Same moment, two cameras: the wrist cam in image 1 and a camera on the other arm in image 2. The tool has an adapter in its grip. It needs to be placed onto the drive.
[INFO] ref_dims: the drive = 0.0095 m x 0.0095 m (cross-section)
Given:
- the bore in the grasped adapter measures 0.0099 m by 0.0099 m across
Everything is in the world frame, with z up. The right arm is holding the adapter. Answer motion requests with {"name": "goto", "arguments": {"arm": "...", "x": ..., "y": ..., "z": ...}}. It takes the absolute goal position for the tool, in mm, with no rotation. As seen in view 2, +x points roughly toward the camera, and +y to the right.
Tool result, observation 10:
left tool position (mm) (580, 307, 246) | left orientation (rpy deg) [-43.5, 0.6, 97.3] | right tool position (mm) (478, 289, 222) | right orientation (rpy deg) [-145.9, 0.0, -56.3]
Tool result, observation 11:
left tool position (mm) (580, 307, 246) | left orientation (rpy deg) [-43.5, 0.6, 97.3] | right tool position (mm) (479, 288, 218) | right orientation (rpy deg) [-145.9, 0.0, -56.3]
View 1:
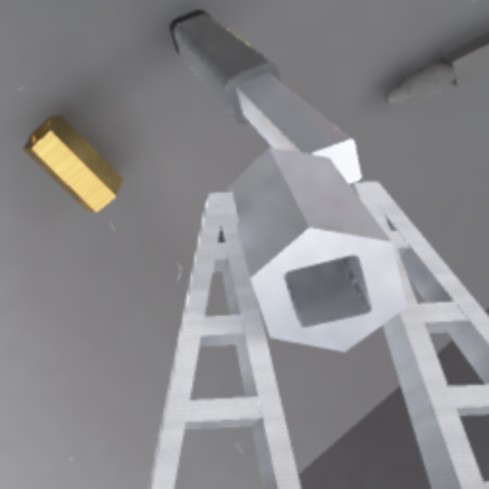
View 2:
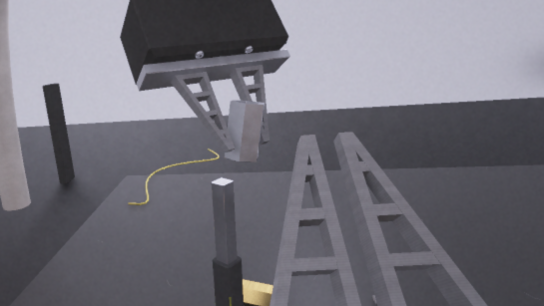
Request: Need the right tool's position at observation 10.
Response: (478, 289, 222)

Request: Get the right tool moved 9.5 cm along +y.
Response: {"name": "goto", "arguments": {"arm": "right", "x": 479, "y": 383, "z": 218}}
